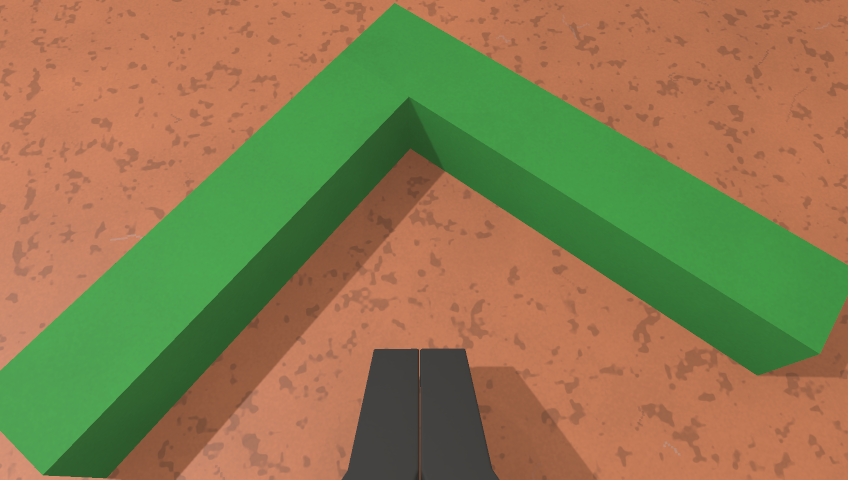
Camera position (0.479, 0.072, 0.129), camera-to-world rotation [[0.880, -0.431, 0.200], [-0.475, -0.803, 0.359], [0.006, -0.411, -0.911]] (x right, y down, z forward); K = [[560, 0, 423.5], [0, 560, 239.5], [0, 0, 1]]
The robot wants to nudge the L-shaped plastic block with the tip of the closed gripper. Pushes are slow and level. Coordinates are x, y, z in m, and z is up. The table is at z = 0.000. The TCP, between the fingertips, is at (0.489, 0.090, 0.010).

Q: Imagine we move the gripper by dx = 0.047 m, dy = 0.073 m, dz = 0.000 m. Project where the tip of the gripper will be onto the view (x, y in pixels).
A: (445, 58)

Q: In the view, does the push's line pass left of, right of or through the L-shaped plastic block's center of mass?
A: Right of it

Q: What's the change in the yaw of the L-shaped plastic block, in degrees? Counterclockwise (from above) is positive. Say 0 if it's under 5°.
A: 14

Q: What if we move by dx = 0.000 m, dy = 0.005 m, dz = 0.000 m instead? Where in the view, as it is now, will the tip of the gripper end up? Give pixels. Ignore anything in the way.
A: (408, 359)

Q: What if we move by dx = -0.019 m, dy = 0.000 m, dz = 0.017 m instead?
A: (320, 417)
